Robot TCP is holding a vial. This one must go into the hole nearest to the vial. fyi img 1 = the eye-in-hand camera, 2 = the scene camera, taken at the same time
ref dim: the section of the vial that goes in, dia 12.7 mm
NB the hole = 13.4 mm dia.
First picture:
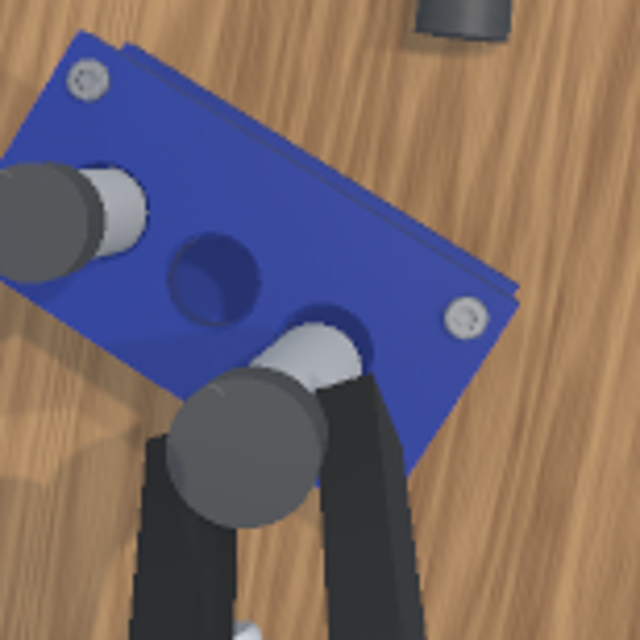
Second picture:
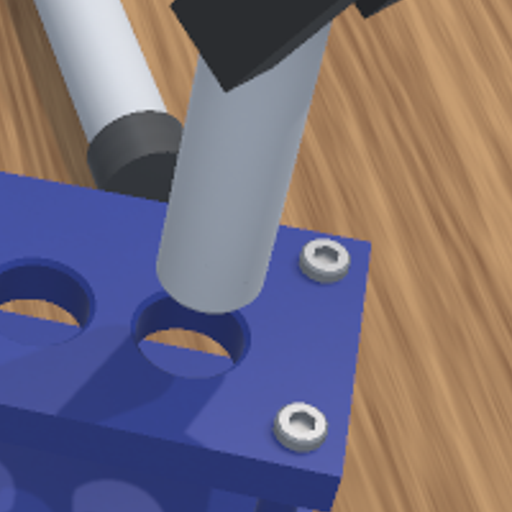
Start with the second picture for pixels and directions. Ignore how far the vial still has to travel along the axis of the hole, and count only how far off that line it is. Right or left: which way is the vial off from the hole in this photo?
It's off to the right.

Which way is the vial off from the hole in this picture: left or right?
right

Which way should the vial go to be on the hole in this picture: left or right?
left
